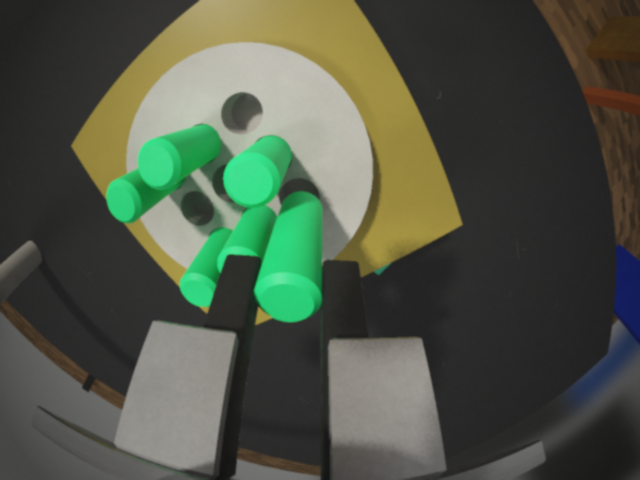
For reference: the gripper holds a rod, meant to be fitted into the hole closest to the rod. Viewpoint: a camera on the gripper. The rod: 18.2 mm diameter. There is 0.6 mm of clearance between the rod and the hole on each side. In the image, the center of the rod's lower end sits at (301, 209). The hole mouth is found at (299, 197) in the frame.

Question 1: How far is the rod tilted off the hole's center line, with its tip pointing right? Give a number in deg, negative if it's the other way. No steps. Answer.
1
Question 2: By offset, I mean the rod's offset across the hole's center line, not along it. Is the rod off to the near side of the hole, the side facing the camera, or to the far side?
far
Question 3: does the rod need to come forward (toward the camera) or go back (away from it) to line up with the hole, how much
forward, 1 mm
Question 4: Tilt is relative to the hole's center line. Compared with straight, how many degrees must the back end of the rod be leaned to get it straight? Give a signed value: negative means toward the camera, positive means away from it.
-3°
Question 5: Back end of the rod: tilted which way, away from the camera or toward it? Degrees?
Away from the camera, 3°
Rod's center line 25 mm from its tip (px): (296, 238)
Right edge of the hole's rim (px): (319, 200)
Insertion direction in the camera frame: [-0.01, -0.49, 0.87]
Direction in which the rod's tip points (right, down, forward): [0.01, -0.53, 0.85]
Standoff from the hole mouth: 0.010 m
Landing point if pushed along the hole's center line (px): (302, 201)
